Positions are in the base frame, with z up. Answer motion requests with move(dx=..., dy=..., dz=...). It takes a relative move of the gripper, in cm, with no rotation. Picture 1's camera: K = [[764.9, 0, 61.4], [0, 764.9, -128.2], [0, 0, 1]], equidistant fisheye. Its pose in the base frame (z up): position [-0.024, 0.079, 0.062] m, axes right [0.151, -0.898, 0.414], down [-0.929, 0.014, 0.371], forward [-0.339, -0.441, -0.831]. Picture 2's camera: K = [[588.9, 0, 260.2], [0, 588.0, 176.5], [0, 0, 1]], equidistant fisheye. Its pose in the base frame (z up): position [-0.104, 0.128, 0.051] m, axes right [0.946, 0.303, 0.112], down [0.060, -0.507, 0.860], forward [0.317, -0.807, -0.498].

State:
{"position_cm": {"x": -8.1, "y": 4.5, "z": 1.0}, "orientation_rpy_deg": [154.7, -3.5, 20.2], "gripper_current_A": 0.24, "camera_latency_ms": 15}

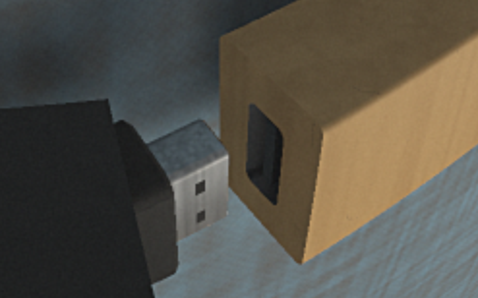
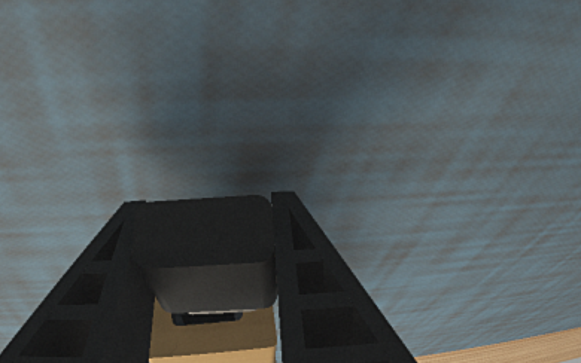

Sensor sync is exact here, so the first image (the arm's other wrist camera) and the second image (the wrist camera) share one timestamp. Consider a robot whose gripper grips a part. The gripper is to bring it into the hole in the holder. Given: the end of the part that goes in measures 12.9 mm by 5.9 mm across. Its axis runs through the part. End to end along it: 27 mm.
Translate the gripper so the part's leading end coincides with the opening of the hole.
move(dx=-0.1, dy=-0.8, dz=-0.1)
